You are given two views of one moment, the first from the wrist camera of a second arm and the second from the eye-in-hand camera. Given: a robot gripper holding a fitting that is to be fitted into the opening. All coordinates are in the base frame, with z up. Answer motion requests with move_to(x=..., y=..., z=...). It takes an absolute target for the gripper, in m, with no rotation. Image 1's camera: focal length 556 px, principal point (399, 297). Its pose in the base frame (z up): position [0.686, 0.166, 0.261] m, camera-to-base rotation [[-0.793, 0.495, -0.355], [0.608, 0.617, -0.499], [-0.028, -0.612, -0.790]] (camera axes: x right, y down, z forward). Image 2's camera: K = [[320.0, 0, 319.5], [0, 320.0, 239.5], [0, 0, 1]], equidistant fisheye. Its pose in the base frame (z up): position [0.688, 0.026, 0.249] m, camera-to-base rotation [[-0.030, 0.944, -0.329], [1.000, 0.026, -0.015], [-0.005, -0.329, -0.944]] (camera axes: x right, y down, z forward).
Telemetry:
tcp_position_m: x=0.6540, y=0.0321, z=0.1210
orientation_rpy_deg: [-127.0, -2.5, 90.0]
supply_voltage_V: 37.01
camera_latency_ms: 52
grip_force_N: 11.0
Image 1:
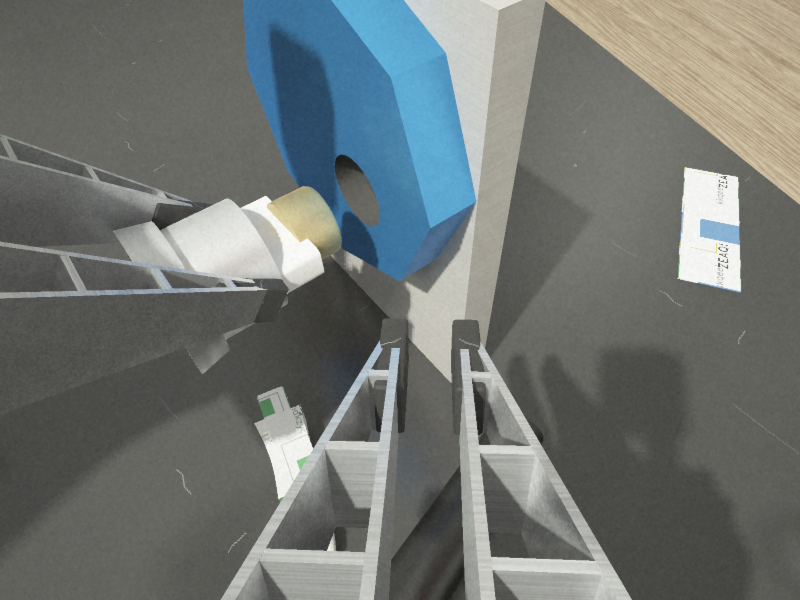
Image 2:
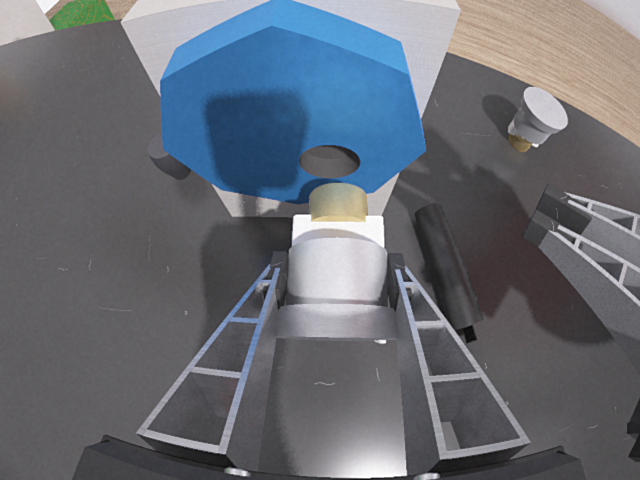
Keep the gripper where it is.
move_to(x=0.6540, y=0.0321, z=0.1210)
